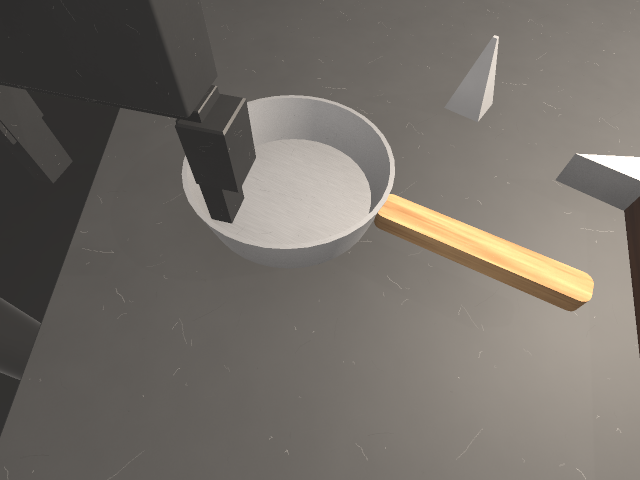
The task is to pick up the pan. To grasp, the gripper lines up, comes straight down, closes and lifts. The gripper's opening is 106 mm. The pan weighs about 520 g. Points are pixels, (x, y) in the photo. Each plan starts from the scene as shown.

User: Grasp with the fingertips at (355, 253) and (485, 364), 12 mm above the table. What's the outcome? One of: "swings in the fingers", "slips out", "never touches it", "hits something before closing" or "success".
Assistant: hits something before closing

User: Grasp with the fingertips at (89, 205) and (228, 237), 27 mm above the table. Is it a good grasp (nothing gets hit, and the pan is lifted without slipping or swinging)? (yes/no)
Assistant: no

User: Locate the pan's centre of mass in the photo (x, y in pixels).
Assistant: (302, 190)
